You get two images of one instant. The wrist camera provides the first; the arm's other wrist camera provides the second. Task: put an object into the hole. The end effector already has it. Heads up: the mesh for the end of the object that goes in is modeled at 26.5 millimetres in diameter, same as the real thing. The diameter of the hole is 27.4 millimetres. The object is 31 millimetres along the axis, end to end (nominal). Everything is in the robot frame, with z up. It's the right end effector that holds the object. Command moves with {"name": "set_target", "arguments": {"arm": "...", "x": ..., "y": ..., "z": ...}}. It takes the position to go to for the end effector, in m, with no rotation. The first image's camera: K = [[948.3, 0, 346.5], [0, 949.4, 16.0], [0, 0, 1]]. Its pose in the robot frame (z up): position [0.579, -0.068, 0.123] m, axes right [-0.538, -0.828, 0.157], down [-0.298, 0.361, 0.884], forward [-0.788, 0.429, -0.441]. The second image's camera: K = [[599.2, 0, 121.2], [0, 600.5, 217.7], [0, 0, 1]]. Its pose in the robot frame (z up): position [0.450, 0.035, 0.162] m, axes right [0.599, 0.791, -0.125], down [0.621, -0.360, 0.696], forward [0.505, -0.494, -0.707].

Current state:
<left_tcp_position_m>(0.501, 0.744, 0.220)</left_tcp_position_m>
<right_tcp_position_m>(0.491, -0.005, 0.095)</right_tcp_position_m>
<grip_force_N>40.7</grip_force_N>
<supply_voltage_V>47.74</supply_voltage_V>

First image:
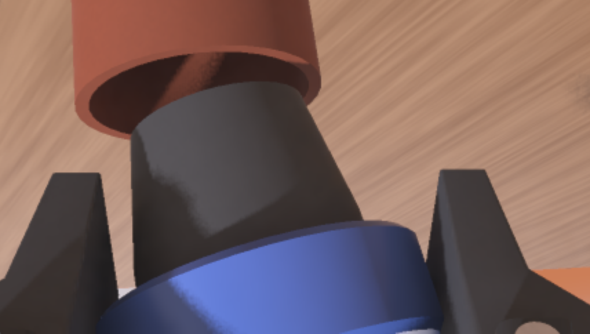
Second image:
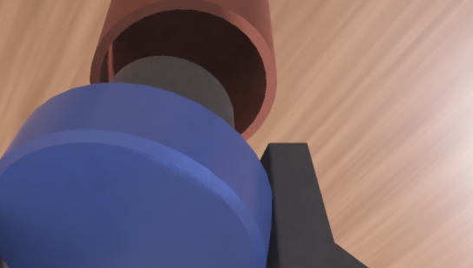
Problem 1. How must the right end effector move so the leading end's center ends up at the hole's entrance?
{"name": "set_target", "arguments": {"arm": "right", "x": 0.490, "y": -0.002, "z": 0.091}}
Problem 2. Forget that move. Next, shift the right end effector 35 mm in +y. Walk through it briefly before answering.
Now at (0.491, -0.005, 0.095)
Move by (0.000, 0.035, 0.000)
x: 0.491 + 0.000 = 0.491
y: -0.005 + 0.035 = 0.030
z: 0.095 + 0.000 = 0.095
Answer: {"name": "set_target", "arguments": {"arm": "right", "x": 0.491, "y": 0.030, "z": 0.095}}
